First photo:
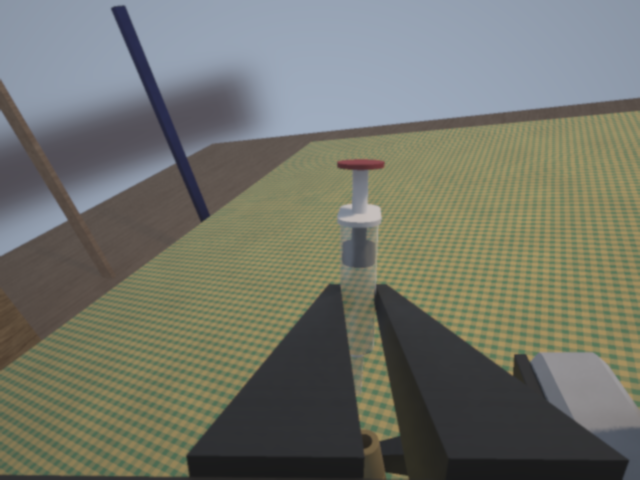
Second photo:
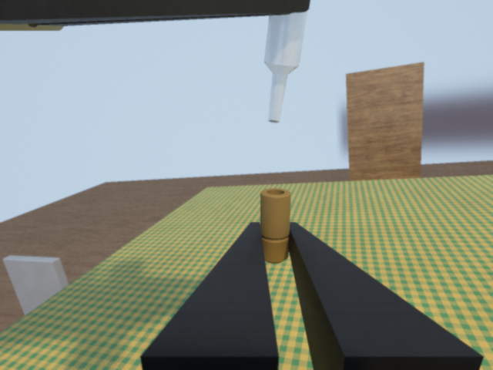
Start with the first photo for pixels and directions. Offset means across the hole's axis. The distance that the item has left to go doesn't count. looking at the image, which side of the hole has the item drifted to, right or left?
right
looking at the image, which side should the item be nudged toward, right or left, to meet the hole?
left
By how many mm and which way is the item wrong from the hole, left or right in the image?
1.1 mm right
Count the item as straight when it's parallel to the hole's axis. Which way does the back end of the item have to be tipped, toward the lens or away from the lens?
Toward the lens
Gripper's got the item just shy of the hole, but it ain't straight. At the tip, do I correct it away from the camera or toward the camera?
Away
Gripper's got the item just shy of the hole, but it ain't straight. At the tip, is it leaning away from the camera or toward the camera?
Toward
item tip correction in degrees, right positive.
11
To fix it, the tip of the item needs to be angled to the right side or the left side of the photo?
It needs to be angled to the right side.
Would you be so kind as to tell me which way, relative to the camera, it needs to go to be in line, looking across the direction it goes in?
Away from the camera
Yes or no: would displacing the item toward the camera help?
No
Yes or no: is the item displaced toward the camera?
Yes
